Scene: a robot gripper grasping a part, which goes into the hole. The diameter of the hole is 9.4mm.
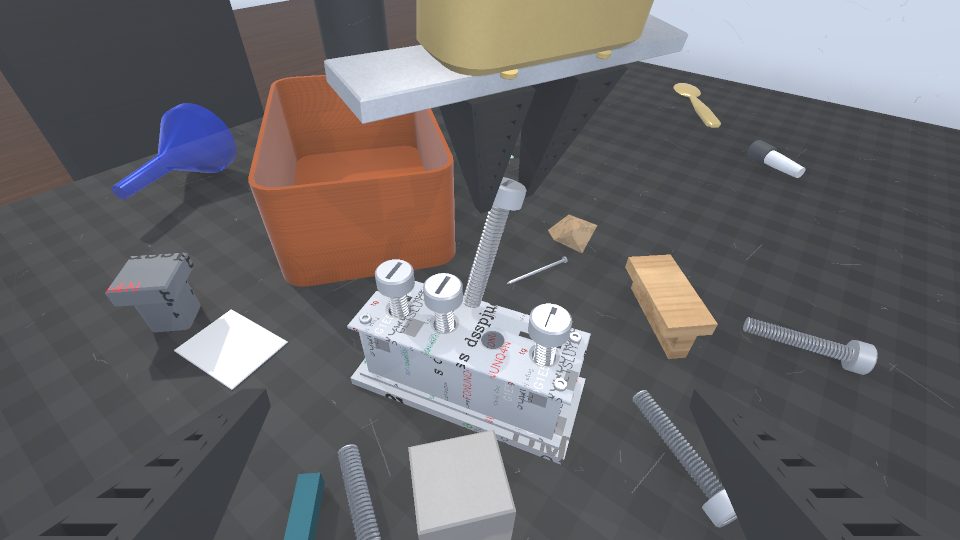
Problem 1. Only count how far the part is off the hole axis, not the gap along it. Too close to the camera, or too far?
Too far.

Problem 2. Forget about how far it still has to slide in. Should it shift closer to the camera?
Yes

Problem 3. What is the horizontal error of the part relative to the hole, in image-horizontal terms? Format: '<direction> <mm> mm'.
left 9.4 mm

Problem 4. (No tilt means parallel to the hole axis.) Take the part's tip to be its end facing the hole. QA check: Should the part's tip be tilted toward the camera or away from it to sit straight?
The tip should be tilted 14° away from the camera.

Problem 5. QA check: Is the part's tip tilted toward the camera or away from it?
The tip is tilted 14° toward the camera.

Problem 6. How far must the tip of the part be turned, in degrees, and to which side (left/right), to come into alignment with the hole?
14 degrees, right

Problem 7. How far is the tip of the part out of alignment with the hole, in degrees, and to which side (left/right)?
14 degrees, left

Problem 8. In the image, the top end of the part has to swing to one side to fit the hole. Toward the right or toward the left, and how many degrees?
Toward the left, 14°
